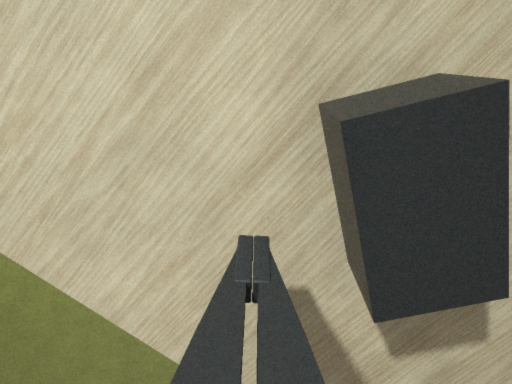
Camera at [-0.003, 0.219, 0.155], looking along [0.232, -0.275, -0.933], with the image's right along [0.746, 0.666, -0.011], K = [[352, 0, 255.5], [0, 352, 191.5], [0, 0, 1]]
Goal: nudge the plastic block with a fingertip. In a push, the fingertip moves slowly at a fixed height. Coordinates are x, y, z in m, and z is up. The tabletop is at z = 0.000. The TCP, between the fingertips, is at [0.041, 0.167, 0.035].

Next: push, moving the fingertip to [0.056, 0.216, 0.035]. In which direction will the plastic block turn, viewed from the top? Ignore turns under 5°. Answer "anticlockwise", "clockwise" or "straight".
clockwise

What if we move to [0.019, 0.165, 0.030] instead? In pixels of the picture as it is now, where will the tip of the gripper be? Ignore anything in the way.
[208, 208]

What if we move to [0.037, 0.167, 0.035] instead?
[245, 238]
